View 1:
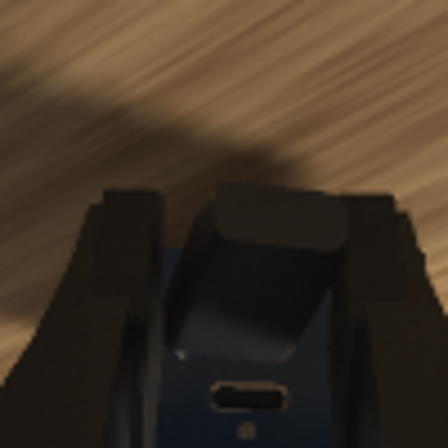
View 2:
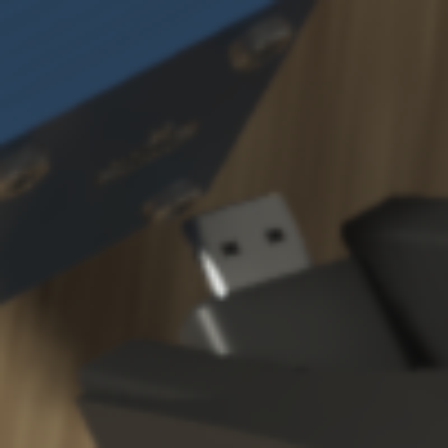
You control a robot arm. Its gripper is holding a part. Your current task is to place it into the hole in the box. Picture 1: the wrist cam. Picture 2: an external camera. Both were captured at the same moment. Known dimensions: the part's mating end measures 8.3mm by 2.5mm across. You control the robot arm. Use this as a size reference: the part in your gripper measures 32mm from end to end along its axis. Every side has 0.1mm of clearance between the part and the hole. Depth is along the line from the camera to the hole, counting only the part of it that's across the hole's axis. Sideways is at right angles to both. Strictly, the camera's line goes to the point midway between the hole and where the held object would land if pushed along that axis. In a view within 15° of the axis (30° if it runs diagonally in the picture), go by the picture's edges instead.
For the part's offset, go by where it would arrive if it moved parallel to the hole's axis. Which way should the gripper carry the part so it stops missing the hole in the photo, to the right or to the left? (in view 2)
It should carry it to the left.
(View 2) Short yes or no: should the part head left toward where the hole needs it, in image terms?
Yes
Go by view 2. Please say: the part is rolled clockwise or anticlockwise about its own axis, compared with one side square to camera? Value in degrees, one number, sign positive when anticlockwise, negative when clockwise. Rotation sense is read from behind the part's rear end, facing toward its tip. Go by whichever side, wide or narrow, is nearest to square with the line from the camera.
-22.0
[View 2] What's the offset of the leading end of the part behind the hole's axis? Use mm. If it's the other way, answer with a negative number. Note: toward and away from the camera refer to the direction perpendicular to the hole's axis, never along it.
+4.1
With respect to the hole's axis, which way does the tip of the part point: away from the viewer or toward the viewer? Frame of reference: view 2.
away
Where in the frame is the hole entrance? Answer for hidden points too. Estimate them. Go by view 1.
(248, 398)
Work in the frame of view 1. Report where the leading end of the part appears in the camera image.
(213, 355)
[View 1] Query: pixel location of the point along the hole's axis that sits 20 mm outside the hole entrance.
(250, 322)
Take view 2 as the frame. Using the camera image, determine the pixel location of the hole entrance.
(146, 153)
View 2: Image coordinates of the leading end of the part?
(230, 209)
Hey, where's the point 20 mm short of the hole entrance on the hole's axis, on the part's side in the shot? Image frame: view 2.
(309, 377)
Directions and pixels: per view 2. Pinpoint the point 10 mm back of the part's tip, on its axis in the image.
(287, 330)
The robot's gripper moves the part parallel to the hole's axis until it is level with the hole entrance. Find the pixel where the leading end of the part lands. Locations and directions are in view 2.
(182, 144)
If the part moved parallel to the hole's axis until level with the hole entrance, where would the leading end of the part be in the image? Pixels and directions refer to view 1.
(213, 376)
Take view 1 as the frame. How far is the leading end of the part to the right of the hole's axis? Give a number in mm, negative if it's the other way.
-4.0
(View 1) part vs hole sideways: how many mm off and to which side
4.0 mm, left
